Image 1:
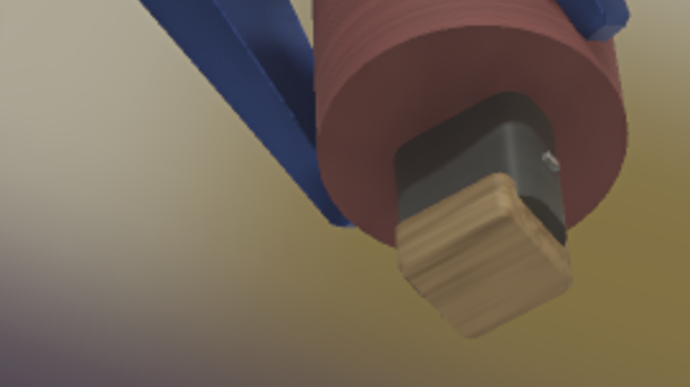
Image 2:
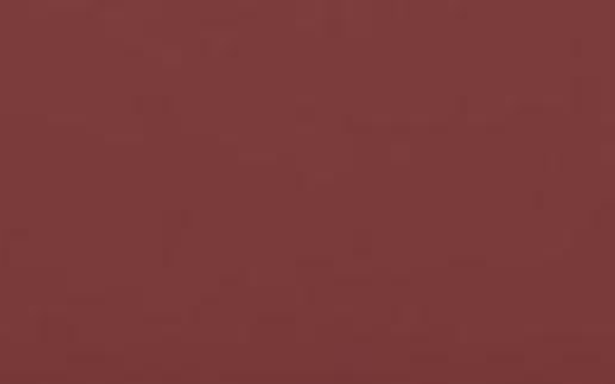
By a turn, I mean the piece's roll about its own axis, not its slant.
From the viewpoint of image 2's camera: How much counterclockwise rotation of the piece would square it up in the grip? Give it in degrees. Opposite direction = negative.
-11
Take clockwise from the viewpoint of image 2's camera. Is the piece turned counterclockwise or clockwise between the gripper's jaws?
Counterclockwise
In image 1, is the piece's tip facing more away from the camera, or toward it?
Toward
